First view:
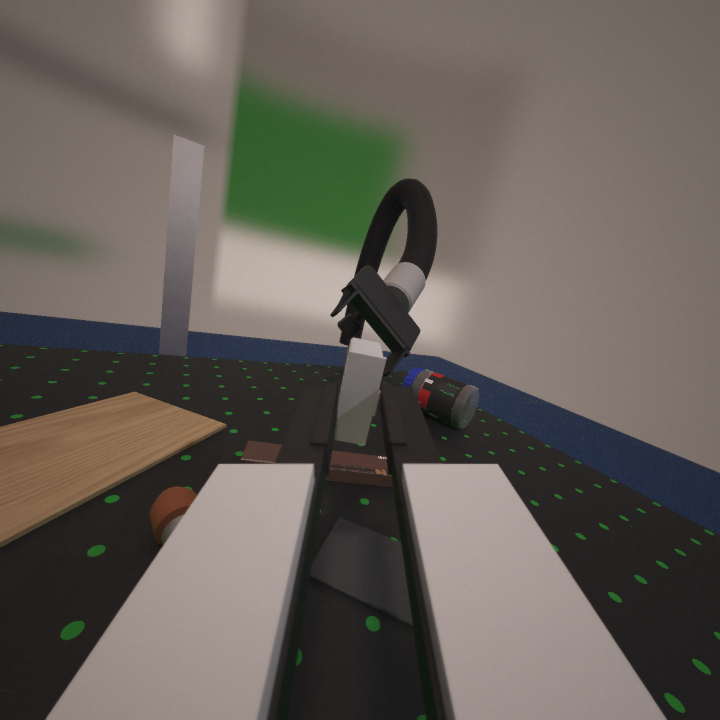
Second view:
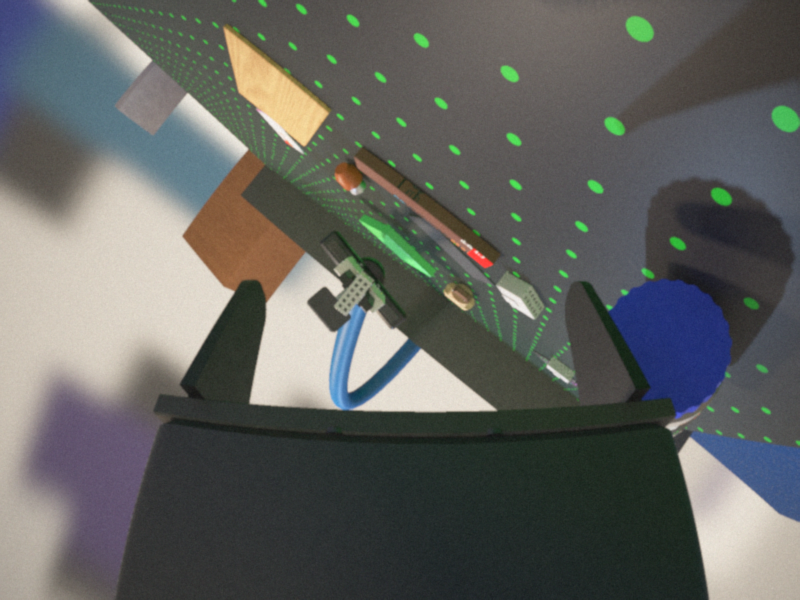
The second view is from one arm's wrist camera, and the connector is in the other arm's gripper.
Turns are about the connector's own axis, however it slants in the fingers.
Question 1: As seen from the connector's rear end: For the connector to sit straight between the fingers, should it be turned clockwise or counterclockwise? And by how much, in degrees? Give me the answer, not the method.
Counterclockwise, 11.8°
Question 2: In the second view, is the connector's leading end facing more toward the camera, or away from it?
Toward
